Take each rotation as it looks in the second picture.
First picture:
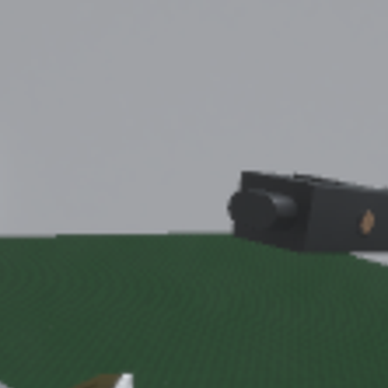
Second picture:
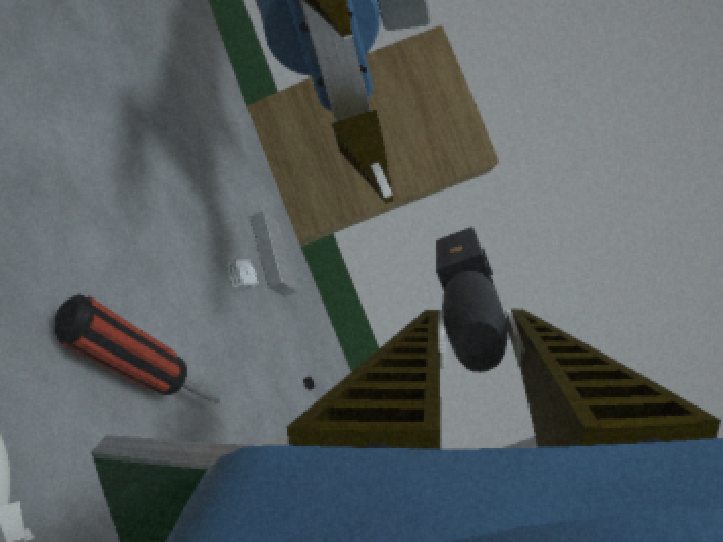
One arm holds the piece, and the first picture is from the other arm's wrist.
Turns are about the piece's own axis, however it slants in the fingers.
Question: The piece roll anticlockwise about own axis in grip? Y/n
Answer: Yes

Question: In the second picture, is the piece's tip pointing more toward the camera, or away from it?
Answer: Away

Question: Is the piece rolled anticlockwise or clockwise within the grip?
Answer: Anticlockwise
